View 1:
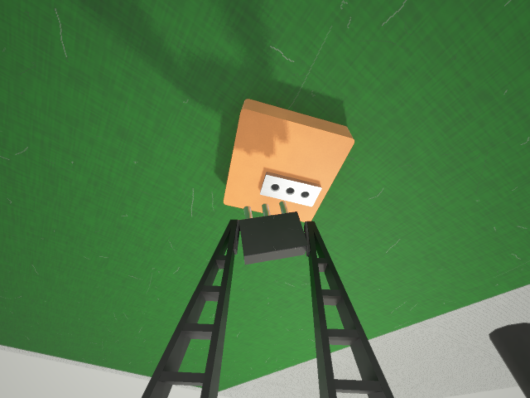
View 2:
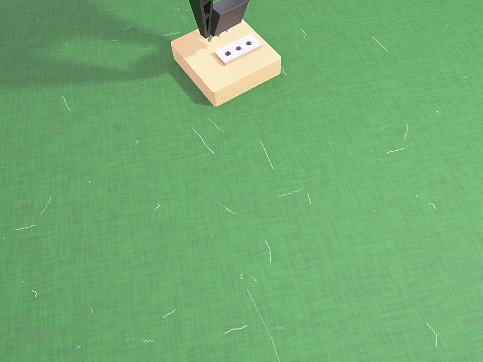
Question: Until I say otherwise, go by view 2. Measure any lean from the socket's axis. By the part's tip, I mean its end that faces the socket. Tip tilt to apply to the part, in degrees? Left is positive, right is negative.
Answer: -19°
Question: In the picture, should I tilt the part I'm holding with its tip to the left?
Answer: No
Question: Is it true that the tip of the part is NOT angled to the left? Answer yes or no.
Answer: no
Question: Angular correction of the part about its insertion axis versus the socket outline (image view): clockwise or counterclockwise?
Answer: clockwise
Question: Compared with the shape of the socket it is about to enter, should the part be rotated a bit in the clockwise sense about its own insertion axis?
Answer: Yes
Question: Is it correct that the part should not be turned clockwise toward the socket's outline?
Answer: No
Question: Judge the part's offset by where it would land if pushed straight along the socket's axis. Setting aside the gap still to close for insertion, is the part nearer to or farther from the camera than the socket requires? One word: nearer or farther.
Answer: nearer
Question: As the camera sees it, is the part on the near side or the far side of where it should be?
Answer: the near side
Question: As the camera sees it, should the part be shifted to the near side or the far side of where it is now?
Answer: the far side
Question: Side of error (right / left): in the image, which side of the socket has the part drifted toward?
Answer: Left
